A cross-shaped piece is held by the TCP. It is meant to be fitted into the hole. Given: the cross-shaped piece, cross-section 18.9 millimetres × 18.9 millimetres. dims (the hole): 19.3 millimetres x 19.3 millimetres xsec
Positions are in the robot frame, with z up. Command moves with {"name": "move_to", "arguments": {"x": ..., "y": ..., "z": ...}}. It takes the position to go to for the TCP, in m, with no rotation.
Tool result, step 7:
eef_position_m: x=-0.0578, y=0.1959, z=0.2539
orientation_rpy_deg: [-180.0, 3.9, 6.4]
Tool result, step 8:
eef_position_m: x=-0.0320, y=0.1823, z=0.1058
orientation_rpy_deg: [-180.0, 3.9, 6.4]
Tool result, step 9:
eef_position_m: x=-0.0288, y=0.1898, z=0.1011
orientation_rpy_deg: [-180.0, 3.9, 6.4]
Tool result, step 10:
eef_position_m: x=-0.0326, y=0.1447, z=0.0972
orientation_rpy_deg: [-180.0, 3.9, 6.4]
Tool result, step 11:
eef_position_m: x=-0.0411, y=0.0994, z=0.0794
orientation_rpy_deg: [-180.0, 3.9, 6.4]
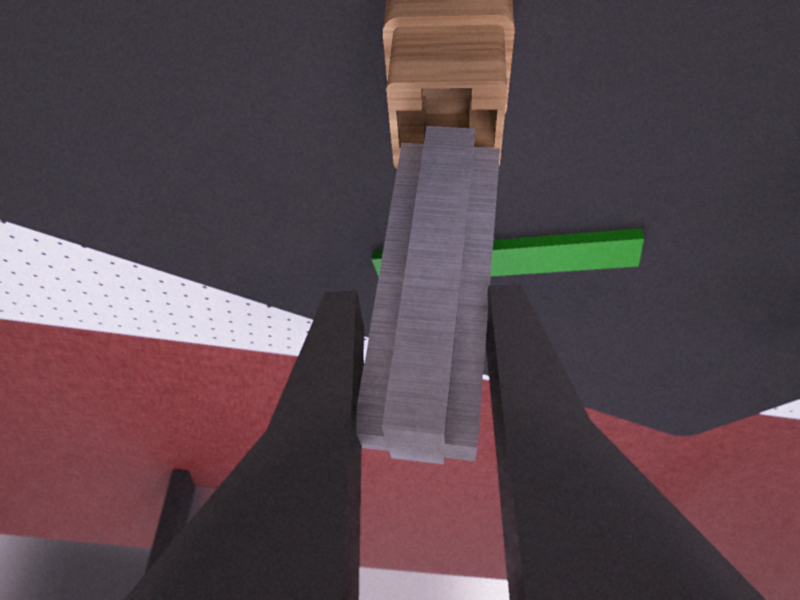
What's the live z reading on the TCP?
0.0794 m
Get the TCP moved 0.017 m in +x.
{"name": "move_to", "arguments": {"x": -0.0241, "y": 0.0994, "z": 0.0794}}
